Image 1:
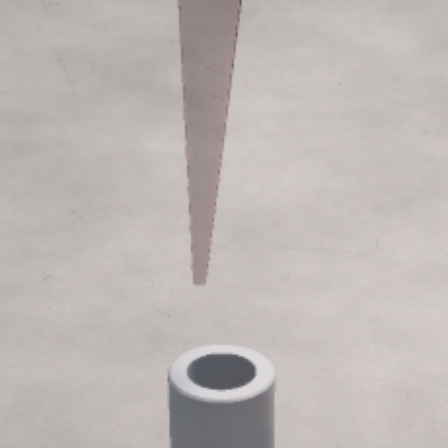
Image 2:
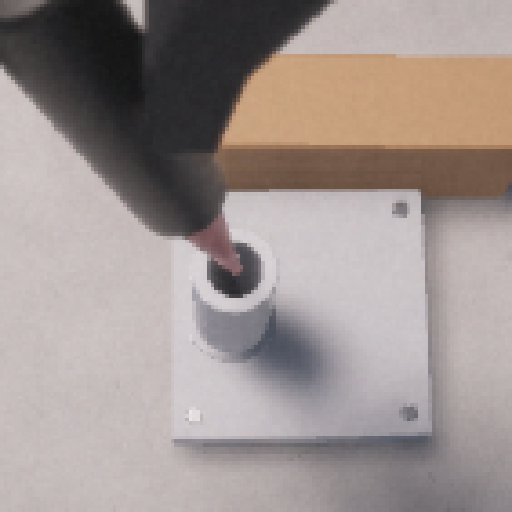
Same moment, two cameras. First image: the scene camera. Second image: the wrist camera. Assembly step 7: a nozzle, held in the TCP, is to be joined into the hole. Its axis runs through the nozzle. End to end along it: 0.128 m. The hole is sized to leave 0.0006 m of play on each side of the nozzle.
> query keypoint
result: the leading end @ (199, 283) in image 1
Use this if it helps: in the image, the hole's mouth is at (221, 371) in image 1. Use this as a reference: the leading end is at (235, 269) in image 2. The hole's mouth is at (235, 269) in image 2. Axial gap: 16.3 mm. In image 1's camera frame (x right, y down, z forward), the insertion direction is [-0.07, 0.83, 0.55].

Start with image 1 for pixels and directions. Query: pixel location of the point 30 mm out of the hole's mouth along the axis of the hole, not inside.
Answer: (219, 210)

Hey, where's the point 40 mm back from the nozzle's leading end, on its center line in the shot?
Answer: (208, 36)

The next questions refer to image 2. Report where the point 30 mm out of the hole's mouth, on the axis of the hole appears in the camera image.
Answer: (237, 232)

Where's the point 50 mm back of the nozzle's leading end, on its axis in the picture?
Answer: (181, 194)

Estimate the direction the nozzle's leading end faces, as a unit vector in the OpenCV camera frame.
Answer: [0.20, 0.31, 0.93]

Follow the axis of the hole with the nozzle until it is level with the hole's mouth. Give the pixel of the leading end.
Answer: (234, 286)

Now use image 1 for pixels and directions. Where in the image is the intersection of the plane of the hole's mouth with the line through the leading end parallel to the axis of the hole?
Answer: (201, 368)

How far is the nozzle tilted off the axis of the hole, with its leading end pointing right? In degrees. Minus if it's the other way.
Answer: -3

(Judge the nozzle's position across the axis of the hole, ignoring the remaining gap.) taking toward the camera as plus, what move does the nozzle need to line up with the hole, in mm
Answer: +1.1 mm

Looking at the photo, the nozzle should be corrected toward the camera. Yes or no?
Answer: Yes

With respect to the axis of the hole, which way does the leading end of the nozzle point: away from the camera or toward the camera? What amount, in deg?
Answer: toward, 10°

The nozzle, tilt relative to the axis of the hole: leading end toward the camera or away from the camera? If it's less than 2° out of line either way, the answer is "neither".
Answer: toward

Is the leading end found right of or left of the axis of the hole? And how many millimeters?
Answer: left, 3.4 mm

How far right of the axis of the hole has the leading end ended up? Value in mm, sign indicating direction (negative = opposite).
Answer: -3.4
